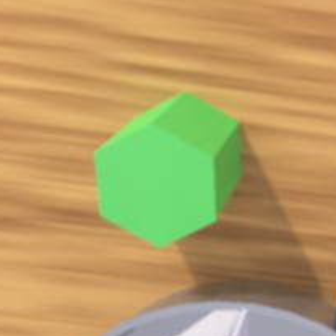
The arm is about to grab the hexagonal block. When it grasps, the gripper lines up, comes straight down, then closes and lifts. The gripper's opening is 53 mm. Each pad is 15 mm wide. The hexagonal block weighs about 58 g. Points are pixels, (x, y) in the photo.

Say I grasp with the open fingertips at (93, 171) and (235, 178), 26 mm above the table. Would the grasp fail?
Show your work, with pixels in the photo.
Way in: clear.
The fingers overlap it by 17 mm from their tips.
Width at the pads: 41 mm
Once gripped, the pads press on it head-on.
Weight: about 58 g
Center of mass: (173, 166), 2 mm horizontally from the middle of where it's gripped
The pads can hold that.
Answer: No.
